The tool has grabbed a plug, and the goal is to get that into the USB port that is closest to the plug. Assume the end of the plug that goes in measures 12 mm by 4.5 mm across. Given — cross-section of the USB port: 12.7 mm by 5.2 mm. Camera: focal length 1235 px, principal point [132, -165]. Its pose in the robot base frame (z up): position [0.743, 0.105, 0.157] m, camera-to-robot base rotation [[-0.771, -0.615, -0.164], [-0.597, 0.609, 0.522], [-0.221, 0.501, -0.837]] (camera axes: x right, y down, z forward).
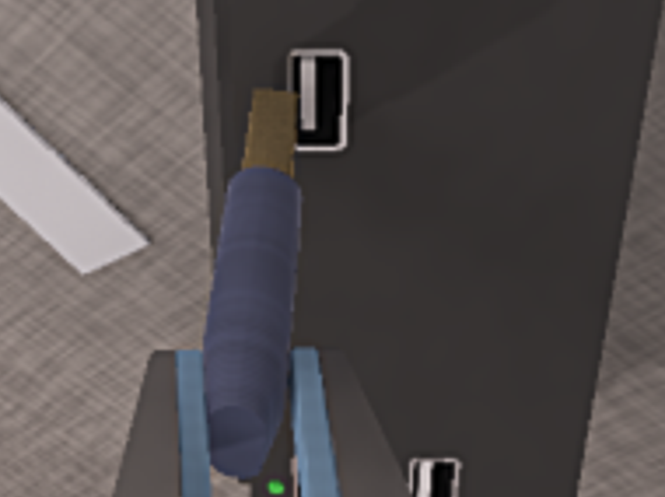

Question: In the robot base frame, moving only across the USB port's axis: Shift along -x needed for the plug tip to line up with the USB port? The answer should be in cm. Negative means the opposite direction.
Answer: 0.20

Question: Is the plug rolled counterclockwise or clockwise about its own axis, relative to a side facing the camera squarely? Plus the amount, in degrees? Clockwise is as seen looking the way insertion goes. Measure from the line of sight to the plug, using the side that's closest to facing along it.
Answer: 2.9° counterclockwise

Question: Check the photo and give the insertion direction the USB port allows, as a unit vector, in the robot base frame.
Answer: [0.11, 0.10, -0.99]

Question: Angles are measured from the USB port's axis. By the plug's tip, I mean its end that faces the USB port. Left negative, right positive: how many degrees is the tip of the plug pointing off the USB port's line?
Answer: 6.2°

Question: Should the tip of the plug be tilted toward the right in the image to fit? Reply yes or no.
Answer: no

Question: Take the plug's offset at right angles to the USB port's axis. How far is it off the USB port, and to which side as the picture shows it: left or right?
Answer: 4.6 mm to the left

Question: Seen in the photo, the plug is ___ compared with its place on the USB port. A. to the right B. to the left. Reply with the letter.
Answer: B

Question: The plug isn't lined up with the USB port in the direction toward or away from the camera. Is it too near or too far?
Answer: Too far

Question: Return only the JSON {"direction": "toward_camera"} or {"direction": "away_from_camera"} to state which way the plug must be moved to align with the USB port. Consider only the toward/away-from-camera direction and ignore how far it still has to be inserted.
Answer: {"direction": "toward_camera"}

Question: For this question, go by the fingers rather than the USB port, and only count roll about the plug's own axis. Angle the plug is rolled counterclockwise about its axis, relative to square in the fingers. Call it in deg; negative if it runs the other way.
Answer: -0.1

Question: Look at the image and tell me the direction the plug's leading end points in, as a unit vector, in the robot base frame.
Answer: [0.02, 0.04, -1.00]

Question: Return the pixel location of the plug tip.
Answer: [274, 132]

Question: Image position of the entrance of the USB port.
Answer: [317, 101]

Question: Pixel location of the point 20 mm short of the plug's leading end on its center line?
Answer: [255, 285]

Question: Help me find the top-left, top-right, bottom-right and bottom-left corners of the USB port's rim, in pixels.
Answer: [291, 54], [342, 53], [341, 145], [292, 145]

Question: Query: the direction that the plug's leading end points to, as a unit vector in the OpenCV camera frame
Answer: [0.18, -0.49, 0.85]

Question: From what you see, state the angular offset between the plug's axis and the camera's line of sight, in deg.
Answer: 43.1

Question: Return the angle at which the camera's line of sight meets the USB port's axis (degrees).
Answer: 42.3

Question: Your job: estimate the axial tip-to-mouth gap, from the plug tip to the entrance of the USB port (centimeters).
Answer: 0.26

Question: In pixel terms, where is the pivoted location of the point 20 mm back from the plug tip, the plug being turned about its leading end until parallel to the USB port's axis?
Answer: [279, 289]

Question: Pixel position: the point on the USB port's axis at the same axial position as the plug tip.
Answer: [318, 118]
